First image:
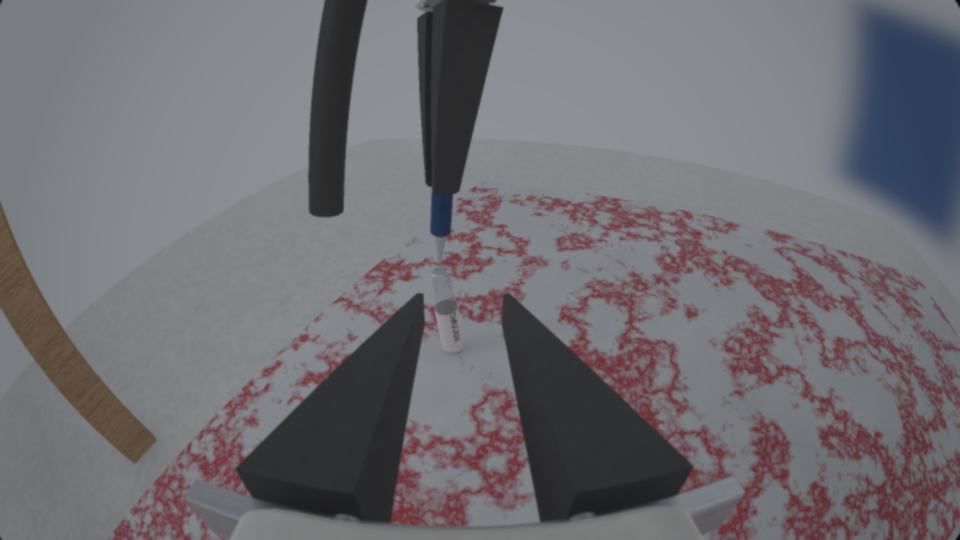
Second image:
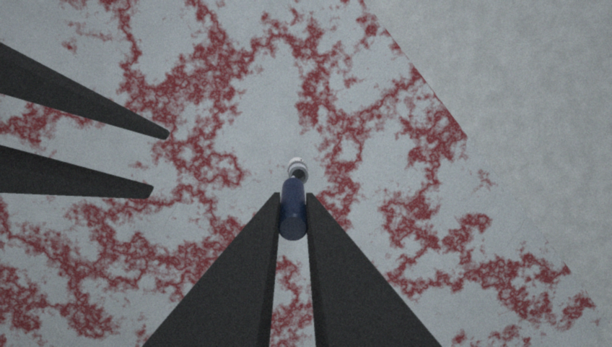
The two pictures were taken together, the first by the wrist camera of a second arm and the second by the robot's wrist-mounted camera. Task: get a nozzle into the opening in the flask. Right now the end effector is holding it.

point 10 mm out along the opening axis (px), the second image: (298, 177)
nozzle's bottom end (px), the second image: (293, 176)
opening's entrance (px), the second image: (298, 176)
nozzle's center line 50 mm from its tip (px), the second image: (293, 205)

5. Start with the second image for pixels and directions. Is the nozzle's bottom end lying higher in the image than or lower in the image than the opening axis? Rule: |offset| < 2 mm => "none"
none
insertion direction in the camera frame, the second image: [-0.05, -0.12, 0.99]
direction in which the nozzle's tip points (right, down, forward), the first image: [-0.09, 0.86, 0.51]
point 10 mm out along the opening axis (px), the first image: (438, 258)
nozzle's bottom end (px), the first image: (439, 262)
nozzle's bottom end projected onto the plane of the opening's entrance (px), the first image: (440, 273)
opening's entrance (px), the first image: (440, 270)
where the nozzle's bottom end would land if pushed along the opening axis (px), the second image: (293, 175)
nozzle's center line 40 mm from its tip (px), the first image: (441, 206)

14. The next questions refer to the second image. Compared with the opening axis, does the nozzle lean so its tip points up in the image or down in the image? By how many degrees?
up, 10.0 degrees

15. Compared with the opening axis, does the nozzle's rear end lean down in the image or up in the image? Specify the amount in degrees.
down, 10.0 degrees
